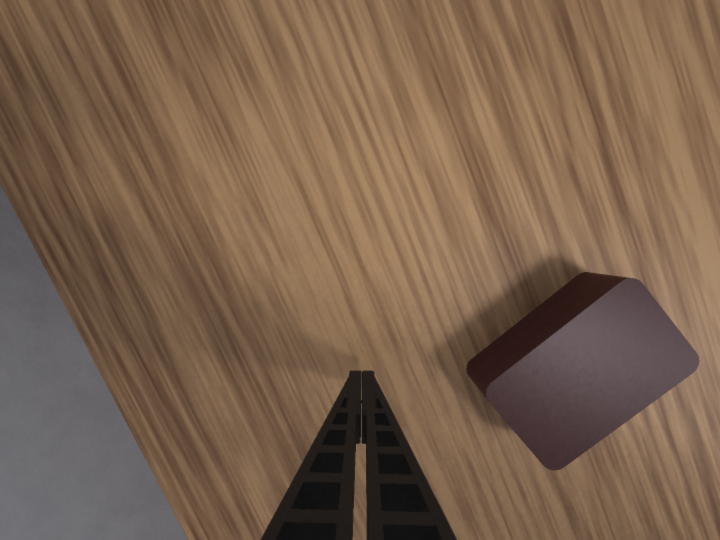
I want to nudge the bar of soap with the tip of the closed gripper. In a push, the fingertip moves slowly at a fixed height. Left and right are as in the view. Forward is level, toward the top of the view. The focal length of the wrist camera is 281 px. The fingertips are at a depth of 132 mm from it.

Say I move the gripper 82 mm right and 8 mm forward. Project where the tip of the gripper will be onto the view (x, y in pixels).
(538, 366)

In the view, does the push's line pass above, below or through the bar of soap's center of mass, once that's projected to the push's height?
Through it

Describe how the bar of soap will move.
It slides along with almost no turn.
